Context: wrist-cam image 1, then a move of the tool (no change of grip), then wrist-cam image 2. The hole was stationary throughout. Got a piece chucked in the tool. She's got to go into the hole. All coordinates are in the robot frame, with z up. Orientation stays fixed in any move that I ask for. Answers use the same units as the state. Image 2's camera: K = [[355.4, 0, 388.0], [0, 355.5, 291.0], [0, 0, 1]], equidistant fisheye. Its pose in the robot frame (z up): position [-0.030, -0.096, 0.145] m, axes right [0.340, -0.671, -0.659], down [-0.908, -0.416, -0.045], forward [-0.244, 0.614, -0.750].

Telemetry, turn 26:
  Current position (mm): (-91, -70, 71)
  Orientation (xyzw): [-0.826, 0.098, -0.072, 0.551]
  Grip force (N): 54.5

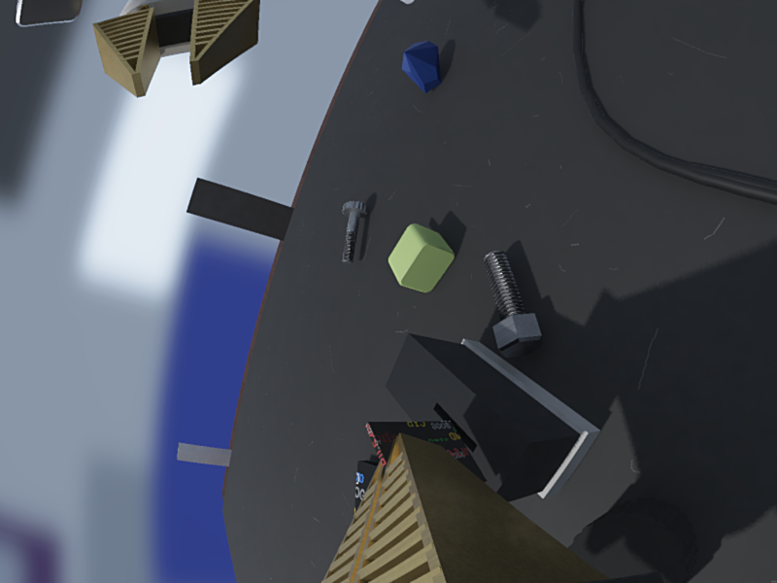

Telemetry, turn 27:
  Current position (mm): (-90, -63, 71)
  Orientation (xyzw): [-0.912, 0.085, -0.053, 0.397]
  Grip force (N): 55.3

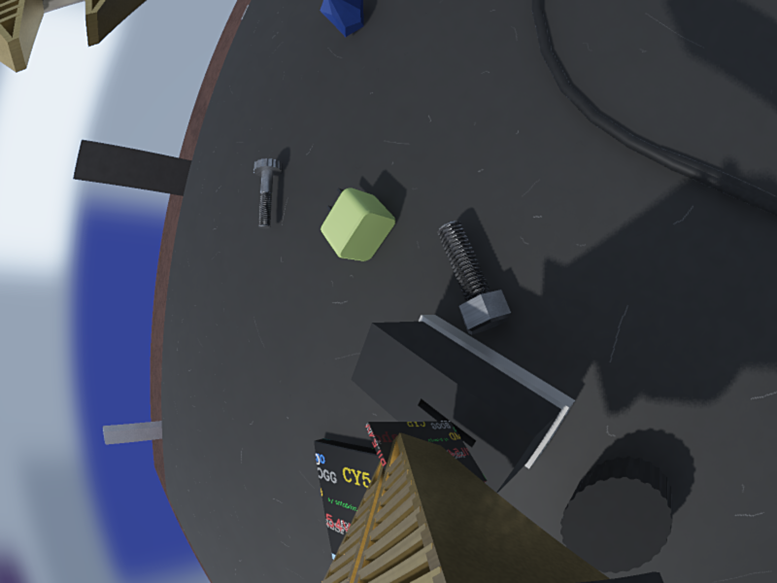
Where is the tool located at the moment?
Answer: (-90, -63, 71)
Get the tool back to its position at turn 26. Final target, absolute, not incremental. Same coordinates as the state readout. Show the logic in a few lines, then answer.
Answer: Now at (-90, -63, 71)
Move by (-1, -7, 0)
x: -90 - 1 = -91
y: -63 - 7 = -70
z: 71 + 0 = 71
Answer: (-91, -70, 71)
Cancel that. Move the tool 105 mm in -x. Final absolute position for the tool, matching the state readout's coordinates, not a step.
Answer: (-195, -63, 71)
